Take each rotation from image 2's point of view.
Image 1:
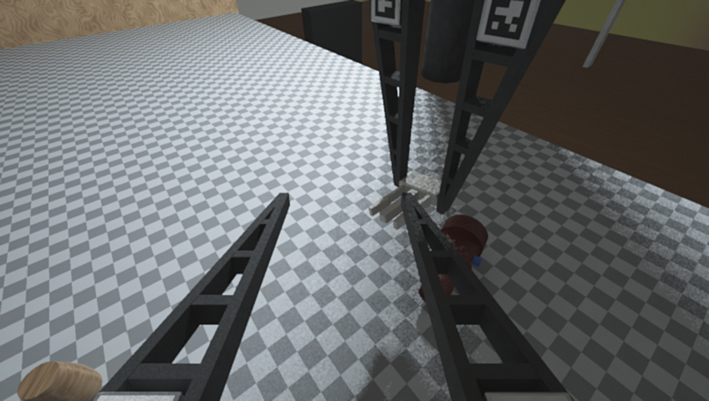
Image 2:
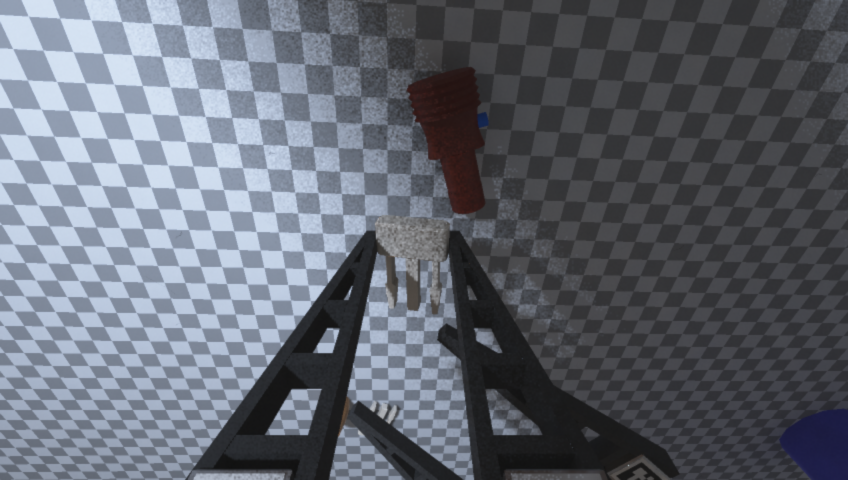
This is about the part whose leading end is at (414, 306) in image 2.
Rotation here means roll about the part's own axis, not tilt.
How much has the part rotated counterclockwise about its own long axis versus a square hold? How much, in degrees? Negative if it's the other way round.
-11.4
